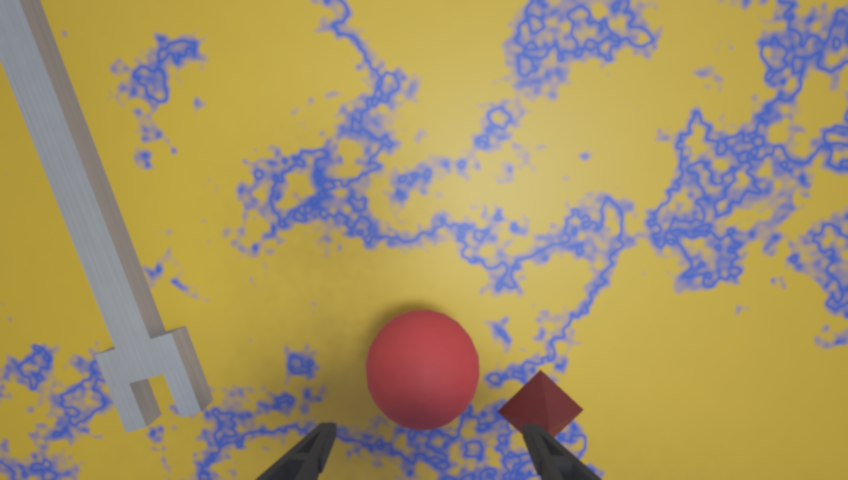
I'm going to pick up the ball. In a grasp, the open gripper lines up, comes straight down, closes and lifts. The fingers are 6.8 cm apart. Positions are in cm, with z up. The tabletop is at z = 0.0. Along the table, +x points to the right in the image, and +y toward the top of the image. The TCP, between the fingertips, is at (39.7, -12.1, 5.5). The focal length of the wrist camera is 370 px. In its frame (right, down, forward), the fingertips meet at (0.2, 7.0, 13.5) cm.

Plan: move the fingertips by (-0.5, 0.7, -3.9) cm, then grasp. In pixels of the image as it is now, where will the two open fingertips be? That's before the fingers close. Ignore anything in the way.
(346, 363) and (490, 364)

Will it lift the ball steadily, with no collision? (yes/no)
yes
